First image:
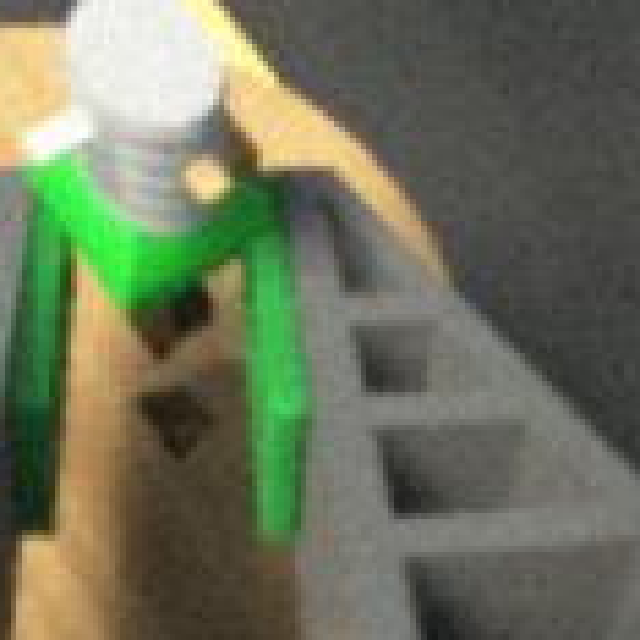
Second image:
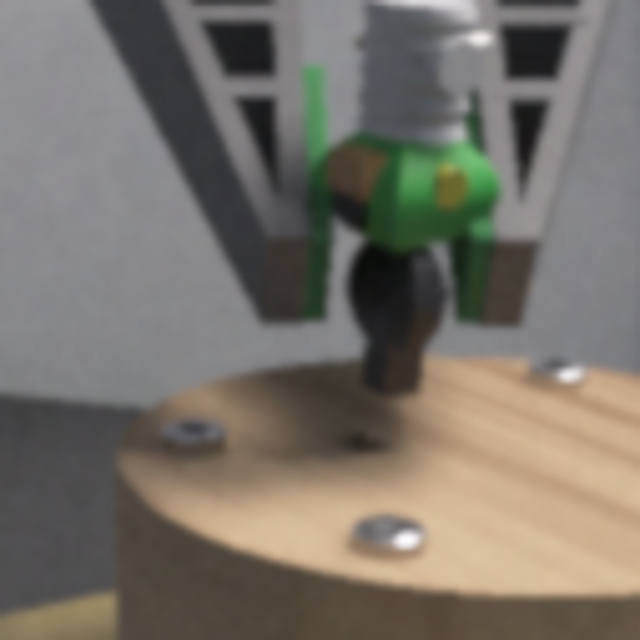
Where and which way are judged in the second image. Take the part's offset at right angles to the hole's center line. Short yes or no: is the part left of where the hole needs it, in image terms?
No
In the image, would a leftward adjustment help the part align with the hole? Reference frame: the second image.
Yes
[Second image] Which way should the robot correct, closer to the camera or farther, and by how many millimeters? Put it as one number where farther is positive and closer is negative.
+4.6 mm
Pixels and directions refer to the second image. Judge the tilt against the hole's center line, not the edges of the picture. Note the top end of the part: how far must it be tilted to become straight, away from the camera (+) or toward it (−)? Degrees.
2°
